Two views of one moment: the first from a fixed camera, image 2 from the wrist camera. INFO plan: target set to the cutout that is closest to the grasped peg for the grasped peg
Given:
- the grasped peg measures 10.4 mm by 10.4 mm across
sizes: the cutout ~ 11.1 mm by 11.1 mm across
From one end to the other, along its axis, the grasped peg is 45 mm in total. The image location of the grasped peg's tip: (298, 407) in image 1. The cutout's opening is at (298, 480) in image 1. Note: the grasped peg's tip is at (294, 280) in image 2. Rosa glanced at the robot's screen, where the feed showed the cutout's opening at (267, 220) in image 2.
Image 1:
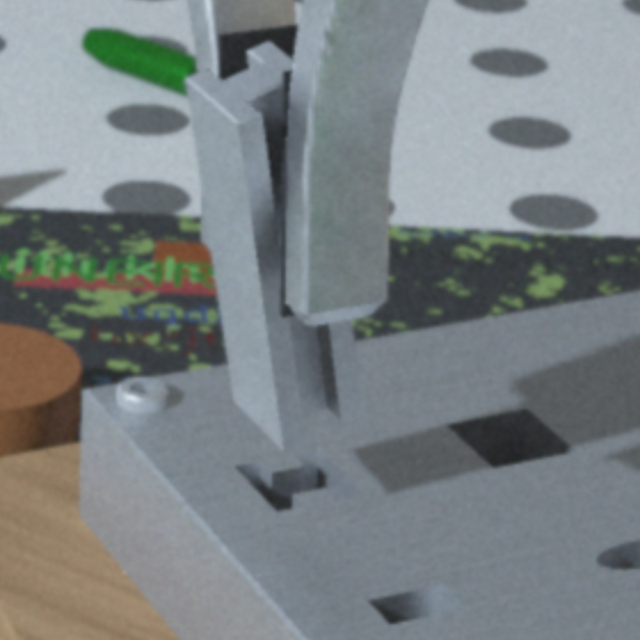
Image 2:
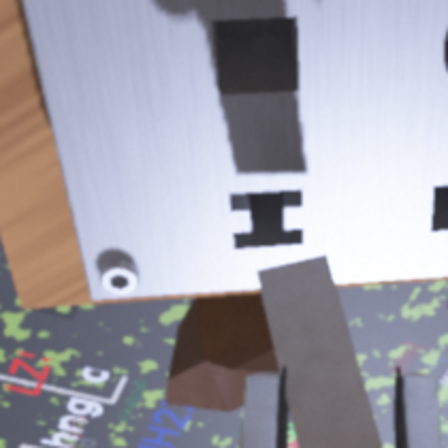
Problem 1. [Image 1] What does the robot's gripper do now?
Swing the grasped peg's rear end 8.4° right and 14.1° to the far side, pivoting on its tip. Turn it 5.8° clockwise, as seen from its rear end. Shift the grasped peg 0.6 mm right and 4.1 mm to the far side. Then guide it straight in.
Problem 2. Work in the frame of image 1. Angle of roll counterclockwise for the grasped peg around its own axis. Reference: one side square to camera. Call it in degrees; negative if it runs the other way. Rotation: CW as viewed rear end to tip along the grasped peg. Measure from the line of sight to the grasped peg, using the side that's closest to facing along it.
27.6
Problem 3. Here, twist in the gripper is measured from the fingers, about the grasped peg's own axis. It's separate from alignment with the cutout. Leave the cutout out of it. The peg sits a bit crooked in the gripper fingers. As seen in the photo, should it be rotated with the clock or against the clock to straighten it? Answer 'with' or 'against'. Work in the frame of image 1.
with
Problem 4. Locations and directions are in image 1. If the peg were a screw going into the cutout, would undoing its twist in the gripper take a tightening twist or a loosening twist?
It would take a tightening twist of 3.3 degrees.
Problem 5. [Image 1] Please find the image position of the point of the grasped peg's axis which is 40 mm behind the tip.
(259, 120)
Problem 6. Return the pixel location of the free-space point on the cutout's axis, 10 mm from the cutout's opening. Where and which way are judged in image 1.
(303, 403)
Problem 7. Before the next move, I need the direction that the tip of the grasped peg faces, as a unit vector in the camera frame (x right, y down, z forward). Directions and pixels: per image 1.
[0.12, 0.79, 0.60]
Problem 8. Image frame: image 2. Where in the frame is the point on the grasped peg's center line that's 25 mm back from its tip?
(334, 431)
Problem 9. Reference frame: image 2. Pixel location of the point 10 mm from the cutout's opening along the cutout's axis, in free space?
(270, 262)
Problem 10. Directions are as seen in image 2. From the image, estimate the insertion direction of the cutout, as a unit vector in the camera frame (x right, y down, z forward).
[-0.10, -0.66, 0.74]
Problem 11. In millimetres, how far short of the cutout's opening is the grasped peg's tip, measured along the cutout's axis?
11.6 mm
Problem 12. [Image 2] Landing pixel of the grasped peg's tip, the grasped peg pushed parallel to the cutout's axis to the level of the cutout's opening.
(289, 230)
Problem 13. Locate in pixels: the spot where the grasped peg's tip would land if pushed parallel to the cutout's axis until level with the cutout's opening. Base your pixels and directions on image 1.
(292, 497)
